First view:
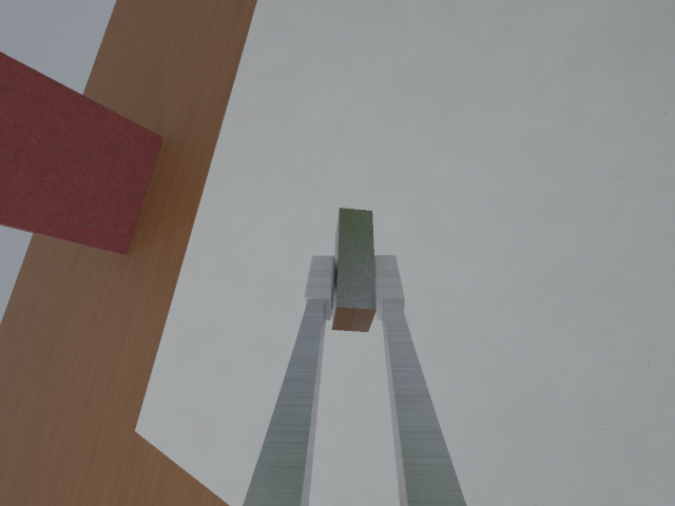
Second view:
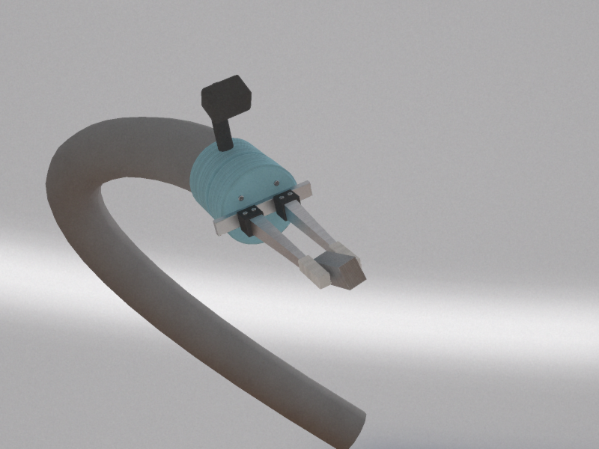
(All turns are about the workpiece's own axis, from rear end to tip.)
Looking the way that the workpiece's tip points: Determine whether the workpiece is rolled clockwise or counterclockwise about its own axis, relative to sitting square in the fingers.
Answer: Clockwise

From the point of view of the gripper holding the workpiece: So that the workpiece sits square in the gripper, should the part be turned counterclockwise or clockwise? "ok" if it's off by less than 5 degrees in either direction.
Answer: Counterclockwise
